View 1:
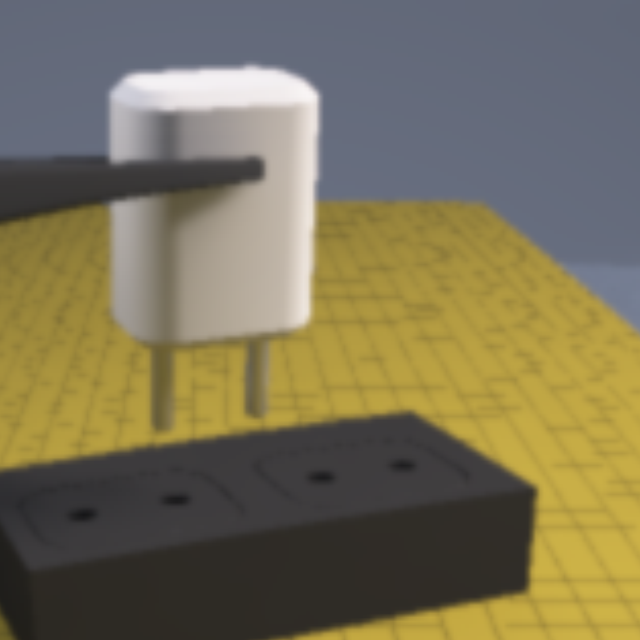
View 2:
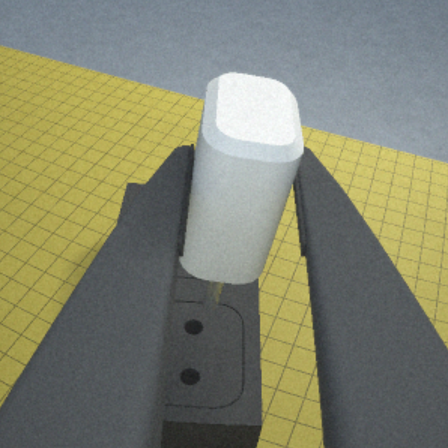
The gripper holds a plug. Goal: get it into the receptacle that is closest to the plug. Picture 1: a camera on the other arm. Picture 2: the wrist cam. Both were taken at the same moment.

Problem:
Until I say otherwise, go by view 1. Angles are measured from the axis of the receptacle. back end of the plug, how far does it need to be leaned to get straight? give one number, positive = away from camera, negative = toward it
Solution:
+6.6°

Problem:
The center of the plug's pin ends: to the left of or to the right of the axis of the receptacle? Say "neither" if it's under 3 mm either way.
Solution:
right

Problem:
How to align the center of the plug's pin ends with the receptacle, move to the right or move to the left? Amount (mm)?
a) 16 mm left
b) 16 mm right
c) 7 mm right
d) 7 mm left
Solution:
a

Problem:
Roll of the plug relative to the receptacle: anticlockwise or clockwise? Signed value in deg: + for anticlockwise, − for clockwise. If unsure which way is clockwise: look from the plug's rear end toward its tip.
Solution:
0.0

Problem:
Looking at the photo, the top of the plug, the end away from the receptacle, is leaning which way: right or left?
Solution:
right

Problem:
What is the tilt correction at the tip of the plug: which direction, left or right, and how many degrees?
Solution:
Right, 1.6°

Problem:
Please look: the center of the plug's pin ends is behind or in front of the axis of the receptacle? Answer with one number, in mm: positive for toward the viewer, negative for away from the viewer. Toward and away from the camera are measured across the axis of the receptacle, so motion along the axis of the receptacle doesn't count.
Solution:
0

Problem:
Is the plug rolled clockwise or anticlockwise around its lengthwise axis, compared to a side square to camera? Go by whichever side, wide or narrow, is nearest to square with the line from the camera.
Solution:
anticlockwise

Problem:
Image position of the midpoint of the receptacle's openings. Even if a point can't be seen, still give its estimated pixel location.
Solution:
[129, 506]

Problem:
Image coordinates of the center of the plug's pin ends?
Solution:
[209, 420]

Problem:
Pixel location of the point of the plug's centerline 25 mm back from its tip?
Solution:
[211, 297]

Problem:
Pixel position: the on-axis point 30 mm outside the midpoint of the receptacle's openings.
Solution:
[121, 358]

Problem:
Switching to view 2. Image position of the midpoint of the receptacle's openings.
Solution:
[191, 351]

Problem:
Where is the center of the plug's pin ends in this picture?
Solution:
[210, 282]

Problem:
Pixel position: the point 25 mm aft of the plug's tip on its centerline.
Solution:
[224, 227]

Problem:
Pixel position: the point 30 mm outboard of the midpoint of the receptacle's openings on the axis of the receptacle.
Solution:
[192, 293]

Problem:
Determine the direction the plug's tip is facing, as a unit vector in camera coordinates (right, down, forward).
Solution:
[-0.19, 0.84, 0.51]

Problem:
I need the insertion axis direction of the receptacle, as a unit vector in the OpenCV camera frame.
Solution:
[-0.08, 0.86, 0.51]

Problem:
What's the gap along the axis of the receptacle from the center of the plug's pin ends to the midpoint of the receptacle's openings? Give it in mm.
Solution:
17 mm

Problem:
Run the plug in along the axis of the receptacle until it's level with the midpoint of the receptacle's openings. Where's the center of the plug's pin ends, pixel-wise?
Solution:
[208, 313]

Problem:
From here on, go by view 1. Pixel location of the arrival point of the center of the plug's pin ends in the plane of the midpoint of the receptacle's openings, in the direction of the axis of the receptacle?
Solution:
[211, 502]

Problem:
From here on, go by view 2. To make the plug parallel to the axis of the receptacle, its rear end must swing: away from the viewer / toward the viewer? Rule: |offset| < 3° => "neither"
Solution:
neither
